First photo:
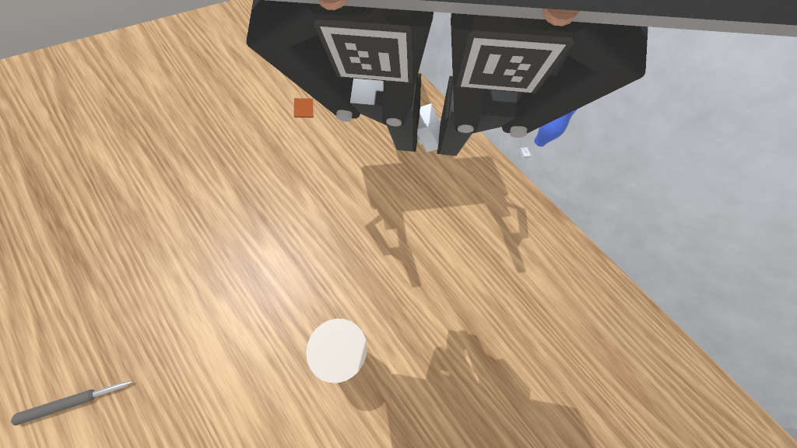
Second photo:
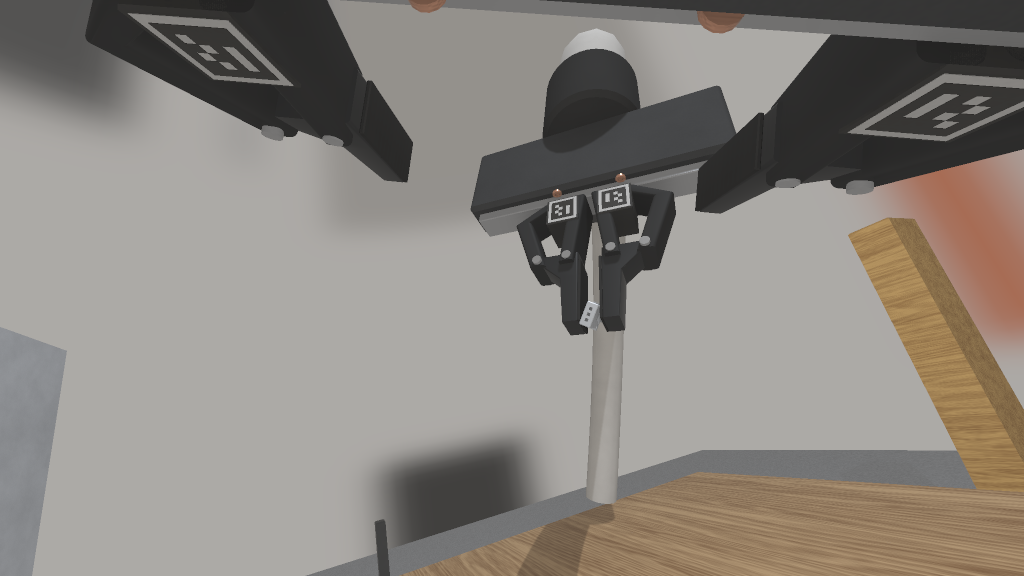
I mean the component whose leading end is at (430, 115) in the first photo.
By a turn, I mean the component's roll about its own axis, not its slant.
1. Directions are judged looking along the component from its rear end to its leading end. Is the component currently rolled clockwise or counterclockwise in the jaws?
Counterclockwise
